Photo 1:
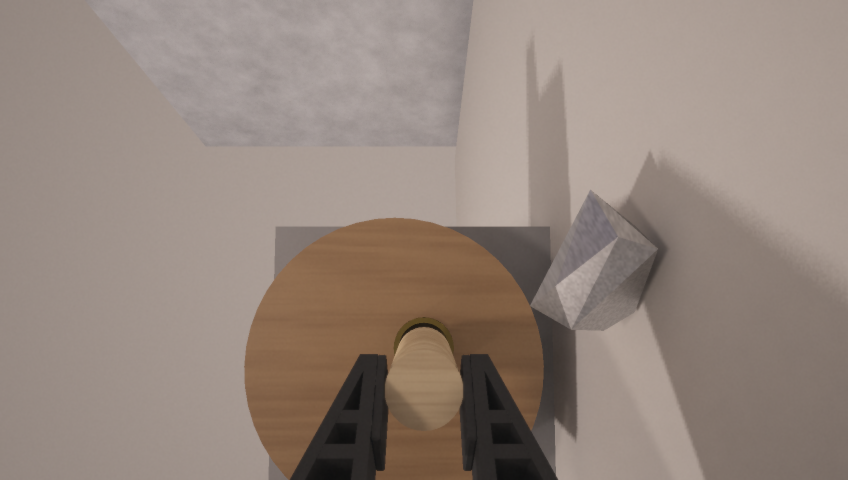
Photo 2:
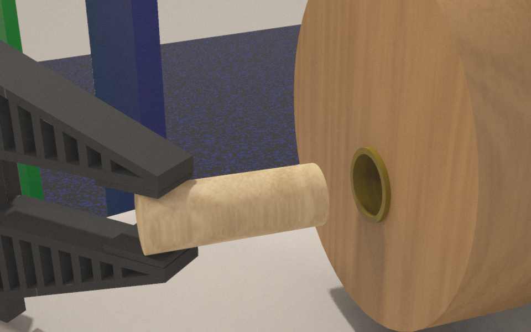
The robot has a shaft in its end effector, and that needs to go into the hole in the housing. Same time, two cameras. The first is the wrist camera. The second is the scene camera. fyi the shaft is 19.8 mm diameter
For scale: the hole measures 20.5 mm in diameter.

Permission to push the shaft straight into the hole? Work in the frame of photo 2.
Yes. It's lined up and straight, so push it straight in.
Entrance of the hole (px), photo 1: (423, 348)
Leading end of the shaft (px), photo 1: (423, 354)
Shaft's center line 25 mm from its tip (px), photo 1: (423, 367)
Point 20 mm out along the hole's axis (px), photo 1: (423, 356)
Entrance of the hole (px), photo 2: (367, 185)
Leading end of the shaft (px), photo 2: (316, 194)
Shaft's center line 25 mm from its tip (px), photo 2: (240, 206)
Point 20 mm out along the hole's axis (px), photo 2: (309, 194)
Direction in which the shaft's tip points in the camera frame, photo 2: [0.95, -0.13, 0.30]
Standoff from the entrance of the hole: 17.7 mm
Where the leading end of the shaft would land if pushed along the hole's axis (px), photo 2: (367, 186)
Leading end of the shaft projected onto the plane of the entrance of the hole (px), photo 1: (424, 347)
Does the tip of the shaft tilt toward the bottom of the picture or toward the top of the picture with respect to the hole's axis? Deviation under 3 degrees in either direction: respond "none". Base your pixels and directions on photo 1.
none
